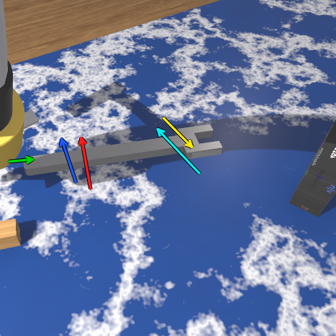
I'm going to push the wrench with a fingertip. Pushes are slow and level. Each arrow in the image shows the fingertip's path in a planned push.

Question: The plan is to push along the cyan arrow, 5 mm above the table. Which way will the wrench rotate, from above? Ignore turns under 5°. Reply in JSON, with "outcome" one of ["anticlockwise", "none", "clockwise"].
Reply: {"outcome": "anticlockwise"}
